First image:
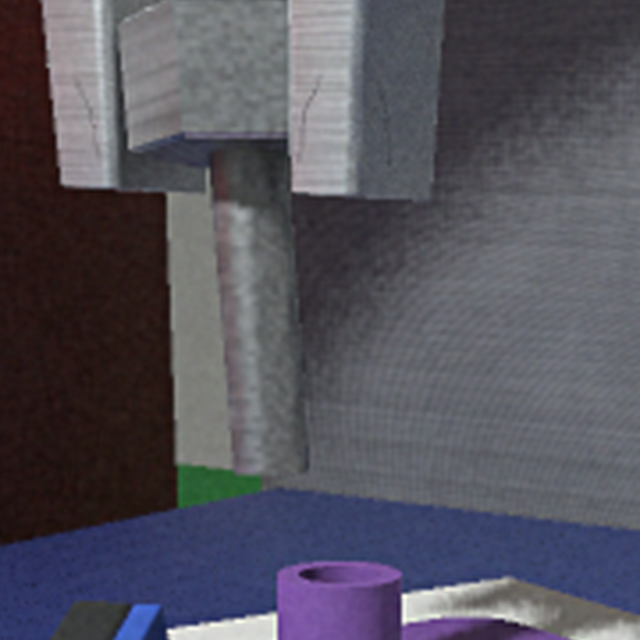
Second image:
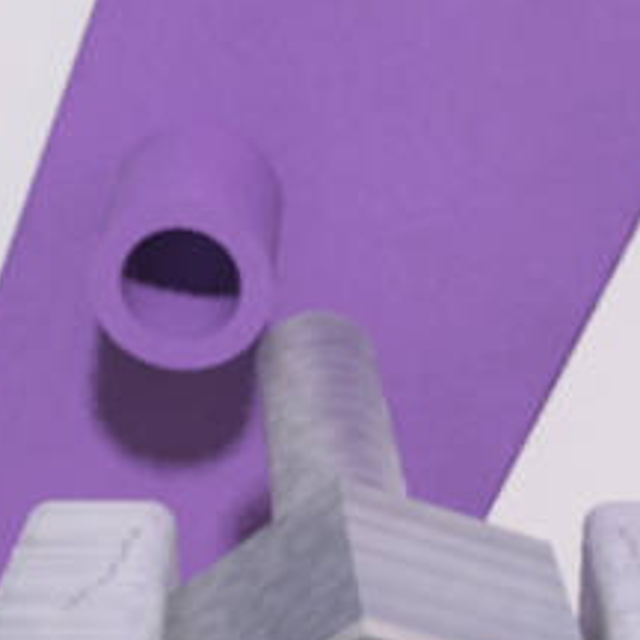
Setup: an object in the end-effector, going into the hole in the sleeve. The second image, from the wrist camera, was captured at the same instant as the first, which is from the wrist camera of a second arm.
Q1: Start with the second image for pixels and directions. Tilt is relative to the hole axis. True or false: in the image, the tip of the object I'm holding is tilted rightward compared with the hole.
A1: False

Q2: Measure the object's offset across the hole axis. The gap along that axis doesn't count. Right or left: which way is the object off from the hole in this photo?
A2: It's off to the right.

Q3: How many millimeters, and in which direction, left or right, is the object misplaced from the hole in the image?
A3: 9.5 mm, right

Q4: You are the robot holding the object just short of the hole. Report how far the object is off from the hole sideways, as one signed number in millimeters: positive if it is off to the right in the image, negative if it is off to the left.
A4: +9.5 mm

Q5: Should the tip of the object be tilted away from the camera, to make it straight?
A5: Yes

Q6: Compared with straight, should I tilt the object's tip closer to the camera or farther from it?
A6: Farther from the camera.
